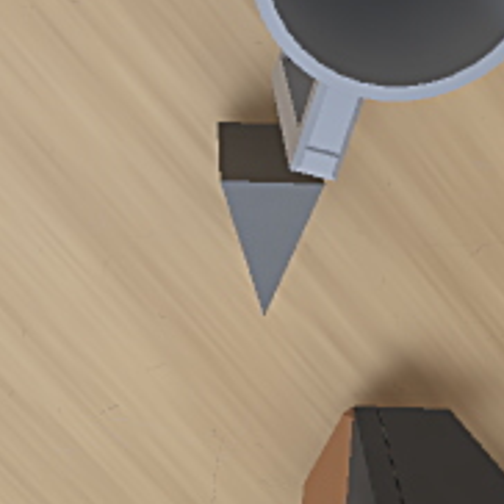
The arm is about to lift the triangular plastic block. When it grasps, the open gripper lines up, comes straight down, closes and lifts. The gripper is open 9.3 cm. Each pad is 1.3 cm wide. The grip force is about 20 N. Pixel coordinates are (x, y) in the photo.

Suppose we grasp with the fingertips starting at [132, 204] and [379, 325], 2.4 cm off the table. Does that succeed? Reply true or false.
true
